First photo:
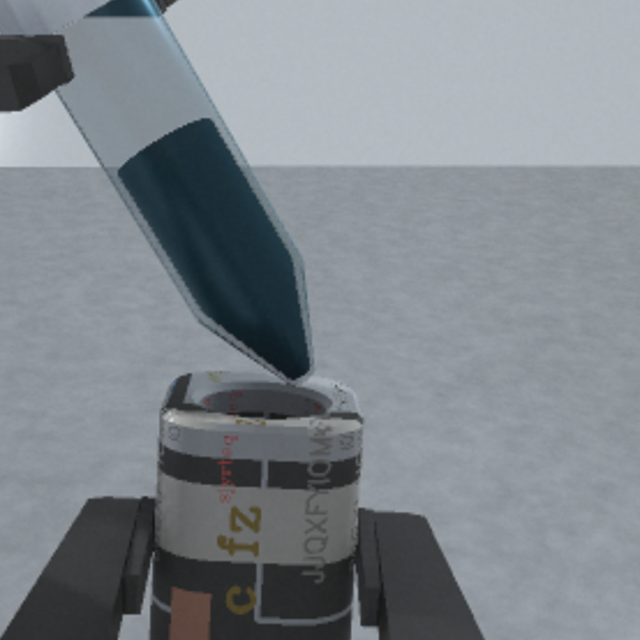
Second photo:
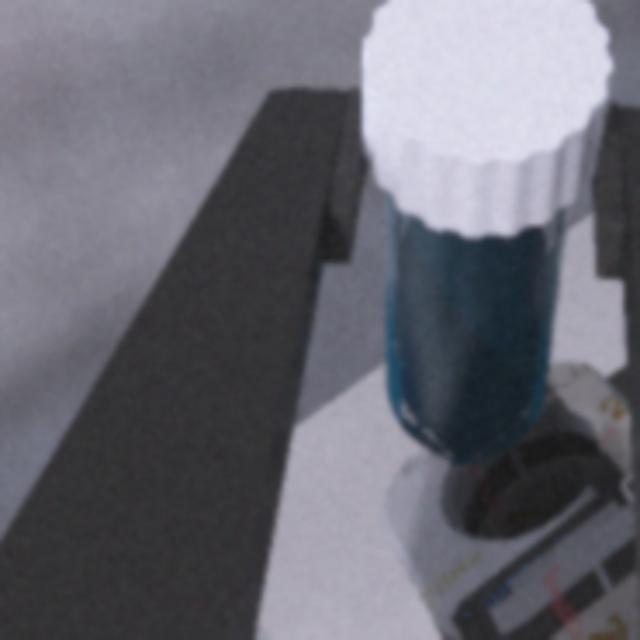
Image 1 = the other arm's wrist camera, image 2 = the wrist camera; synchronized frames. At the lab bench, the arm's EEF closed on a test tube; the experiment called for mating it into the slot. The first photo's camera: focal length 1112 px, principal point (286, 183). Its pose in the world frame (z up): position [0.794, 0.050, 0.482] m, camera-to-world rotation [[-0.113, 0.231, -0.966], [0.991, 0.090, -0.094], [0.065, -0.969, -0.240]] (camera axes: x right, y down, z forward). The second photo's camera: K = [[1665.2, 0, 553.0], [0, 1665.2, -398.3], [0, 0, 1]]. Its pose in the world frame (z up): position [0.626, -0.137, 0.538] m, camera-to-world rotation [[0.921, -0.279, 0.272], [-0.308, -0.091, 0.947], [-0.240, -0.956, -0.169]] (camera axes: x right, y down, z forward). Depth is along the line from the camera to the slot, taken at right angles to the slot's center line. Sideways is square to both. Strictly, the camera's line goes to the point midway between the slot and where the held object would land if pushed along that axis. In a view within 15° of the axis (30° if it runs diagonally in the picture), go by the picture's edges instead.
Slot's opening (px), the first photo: (262, 399)
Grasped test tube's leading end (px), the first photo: (301, 376)
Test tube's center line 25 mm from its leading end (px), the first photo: (218, 235)
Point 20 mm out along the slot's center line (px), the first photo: (270, 260)
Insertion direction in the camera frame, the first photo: [-0.06, 1.00, 0.07]
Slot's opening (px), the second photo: (522, 466)
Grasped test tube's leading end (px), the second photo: (462, 446)
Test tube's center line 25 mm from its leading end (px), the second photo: (469, 332)
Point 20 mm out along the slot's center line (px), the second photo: (452, 326)
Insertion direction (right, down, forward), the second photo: [0.38, 0.89, 0.24]
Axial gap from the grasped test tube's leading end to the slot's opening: 3 mm
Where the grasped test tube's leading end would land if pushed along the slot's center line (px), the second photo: (471, 463)
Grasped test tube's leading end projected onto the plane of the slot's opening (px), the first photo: (300, 393)

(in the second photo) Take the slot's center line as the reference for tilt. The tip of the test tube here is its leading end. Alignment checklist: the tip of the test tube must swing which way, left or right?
right

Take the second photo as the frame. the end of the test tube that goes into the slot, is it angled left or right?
left

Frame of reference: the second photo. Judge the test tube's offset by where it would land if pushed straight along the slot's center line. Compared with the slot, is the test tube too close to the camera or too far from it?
Too far

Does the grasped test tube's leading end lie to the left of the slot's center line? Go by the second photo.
Yes

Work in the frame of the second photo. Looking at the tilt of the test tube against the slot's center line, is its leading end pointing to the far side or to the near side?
Far side

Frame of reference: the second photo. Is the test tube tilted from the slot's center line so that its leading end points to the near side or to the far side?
Far side

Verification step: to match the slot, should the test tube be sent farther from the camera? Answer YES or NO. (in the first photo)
NO

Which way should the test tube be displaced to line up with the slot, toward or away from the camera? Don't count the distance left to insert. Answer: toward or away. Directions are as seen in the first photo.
toward
